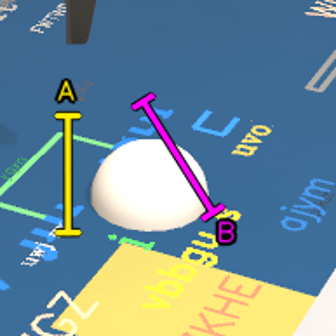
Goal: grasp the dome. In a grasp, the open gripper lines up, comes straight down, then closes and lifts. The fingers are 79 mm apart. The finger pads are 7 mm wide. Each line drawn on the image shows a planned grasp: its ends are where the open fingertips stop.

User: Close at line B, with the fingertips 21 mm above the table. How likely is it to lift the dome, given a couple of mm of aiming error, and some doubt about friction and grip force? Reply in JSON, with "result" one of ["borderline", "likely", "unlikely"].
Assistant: {"result": "unlikely"}
